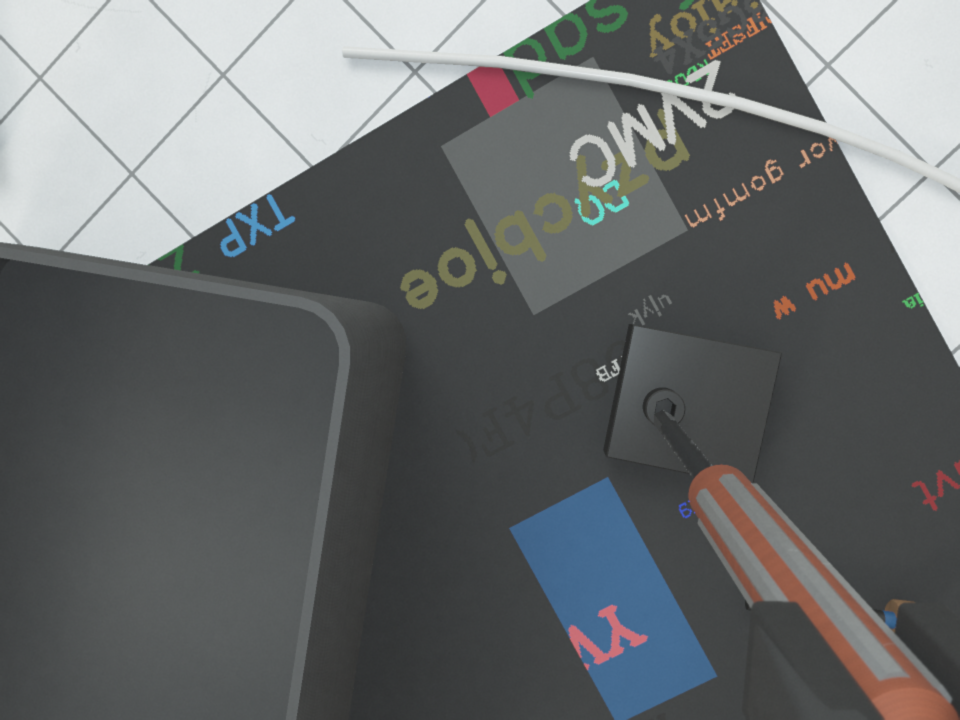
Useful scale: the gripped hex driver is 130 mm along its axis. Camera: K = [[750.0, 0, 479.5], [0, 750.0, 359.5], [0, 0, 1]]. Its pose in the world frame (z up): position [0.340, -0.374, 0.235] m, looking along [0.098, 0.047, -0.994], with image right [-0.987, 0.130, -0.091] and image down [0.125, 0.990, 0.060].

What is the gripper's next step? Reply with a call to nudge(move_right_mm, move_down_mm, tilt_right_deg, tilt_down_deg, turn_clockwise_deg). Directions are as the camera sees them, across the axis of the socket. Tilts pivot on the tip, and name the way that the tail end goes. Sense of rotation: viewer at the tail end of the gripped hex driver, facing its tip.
nudge(1.2, -2.4, -5, -9, 10)
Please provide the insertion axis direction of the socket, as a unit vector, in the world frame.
[0.00, 0.00, -1.00]
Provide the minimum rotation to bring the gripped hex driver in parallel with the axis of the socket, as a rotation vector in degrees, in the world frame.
[10, 3, 0]
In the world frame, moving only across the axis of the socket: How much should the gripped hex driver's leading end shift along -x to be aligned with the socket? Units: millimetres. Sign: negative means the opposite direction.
2
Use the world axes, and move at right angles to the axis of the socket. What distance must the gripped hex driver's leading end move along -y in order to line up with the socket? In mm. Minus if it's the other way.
2
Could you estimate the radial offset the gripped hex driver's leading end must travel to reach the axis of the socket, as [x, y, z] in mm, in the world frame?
[-1.5, -2.2, 0.0]
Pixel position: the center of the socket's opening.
(665, 409)
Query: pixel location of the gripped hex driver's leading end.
(661, 418)
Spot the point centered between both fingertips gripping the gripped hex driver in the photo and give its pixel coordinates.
(840, 658)
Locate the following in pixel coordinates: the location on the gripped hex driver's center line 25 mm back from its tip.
(684, 448)
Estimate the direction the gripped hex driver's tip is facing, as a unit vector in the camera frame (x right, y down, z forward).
[0.01, -0.22, 0.98]
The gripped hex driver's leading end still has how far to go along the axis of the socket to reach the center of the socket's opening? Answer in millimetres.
Can't tell exactly when looking along the axis: probably 0 to 8 mm. A look from the side would settle it.
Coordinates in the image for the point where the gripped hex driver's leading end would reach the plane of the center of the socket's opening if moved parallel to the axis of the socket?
(661, 417)
